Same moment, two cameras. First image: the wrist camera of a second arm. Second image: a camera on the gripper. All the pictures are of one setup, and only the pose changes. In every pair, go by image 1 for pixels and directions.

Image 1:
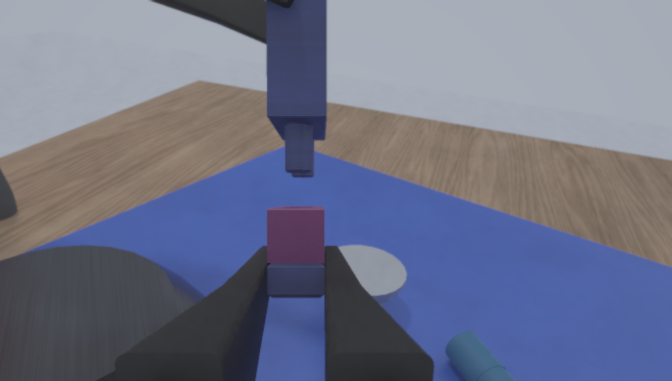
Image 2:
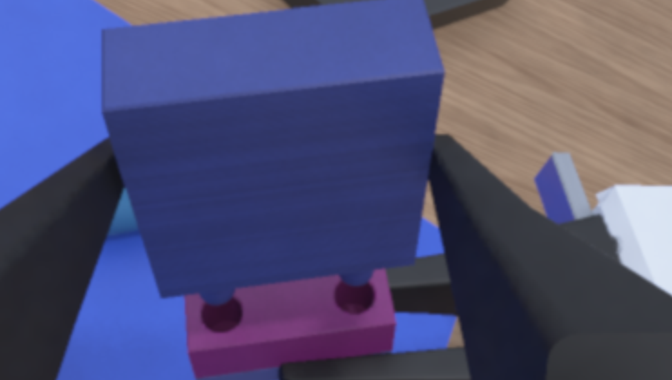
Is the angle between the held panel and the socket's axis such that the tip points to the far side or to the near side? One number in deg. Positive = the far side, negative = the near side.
0
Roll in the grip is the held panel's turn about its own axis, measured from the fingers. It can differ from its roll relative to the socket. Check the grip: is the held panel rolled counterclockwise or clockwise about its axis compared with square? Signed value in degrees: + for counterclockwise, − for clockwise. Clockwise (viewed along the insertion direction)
8
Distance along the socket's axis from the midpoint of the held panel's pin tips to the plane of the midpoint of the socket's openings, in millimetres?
9.8 mm

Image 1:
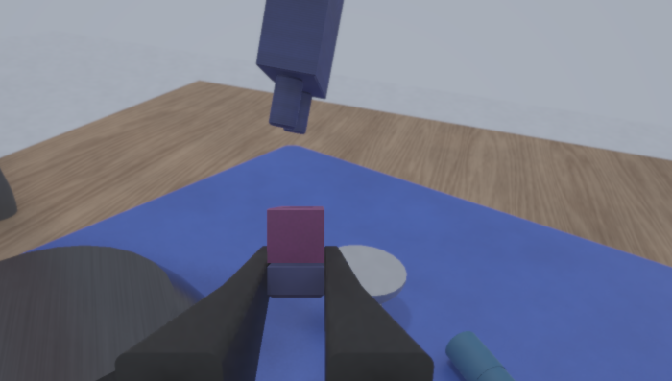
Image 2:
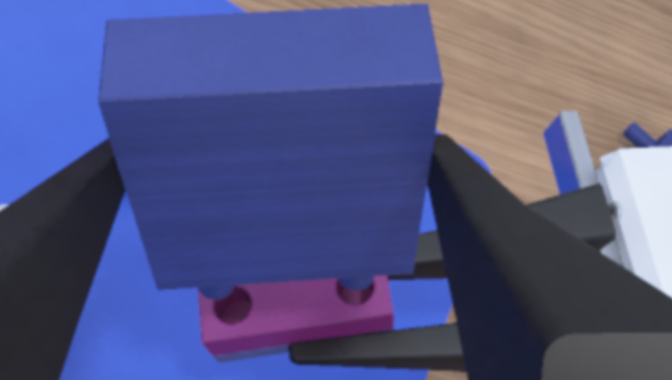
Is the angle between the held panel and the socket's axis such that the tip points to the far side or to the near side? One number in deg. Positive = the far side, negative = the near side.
6
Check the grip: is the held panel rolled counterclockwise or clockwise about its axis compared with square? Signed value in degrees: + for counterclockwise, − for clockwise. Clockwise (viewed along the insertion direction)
3
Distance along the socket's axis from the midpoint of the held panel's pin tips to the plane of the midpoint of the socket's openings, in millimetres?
23.4 mm

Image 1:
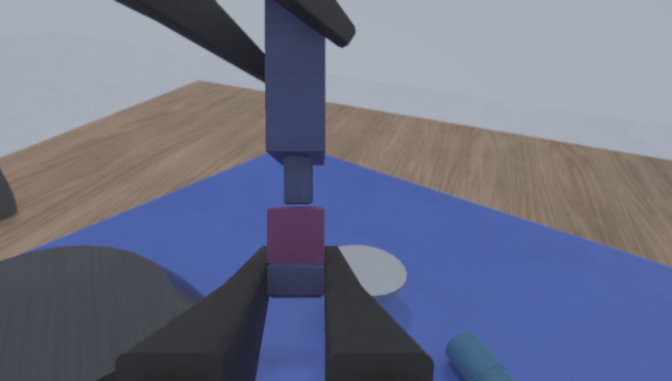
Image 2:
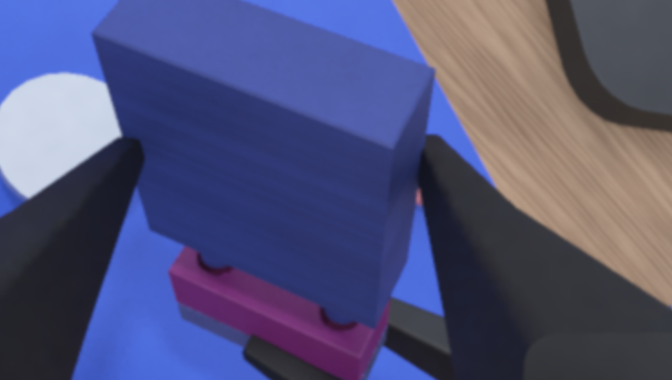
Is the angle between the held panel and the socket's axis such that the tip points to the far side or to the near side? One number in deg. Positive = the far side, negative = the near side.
0
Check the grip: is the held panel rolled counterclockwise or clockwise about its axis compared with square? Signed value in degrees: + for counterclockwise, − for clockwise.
-26
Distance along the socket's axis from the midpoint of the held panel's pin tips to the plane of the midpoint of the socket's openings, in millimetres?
1.0 mm

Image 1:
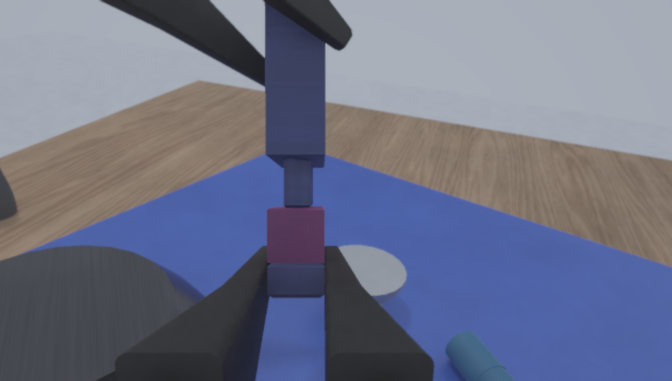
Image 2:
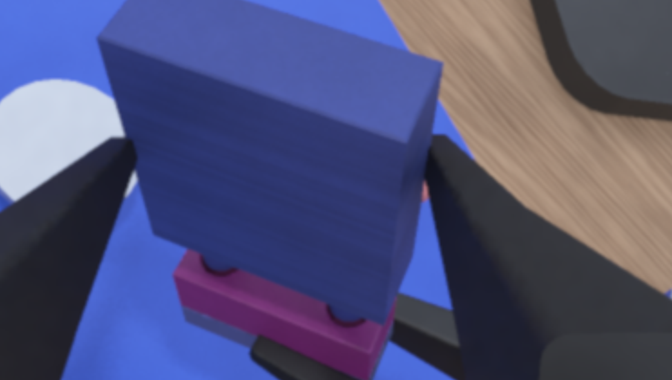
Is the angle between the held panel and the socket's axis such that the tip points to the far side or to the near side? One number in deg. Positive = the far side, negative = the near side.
0
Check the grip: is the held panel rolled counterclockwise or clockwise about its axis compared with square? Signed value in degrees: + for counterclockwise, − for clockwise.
-24
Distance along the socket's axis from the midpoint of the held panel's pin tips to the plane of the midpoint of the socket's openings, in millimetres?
0.2 mm
